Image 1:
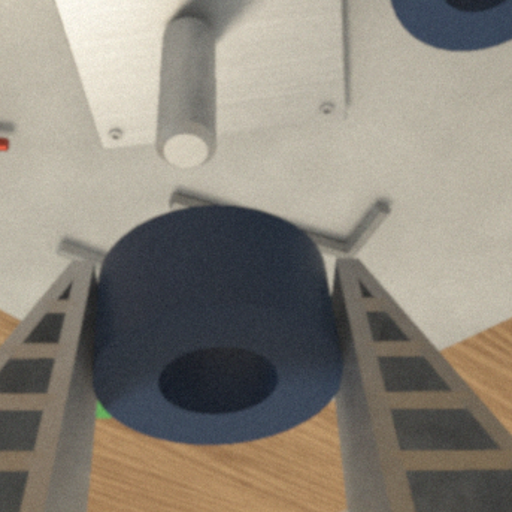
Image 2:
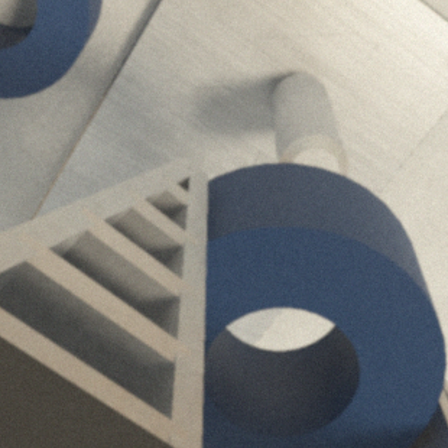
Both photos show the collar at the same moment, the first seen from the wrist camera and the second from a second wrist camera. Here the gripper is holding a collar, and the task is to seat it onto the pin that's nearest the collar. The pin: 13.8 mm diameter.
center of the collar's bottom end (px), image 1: (212, 285)
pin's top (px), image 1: (185, 151)
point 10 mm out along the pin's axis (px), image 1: (185, 182)
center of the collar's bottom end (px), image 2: (279, 294)
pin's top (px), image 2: (314, 172)
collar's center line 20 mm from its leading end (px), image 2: (281, 372)
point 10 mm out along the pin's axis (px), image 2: (318, 193)
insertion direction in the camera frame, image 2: [-0.01, -0.54, 0.84]
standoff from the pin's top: 44.0 mm
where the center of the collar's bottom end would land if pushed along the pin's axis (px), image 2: (269, 177)
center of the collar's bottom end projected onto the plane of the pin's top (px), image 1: (211, 128)
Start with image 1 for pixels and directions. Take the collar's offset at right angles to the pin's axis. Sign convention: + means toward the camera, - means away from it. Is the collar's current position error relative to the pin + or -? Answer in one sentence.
The error is +.
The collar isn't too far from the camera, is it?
No, it isn't.
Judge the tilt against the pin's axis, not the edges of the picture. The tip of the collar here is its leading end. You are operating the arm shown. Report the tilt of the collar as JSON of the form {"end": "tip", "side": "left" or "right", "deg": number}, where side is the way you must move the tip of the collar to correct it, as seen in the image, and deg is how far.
{"end": "tip", "side": "right", "deg": 2}
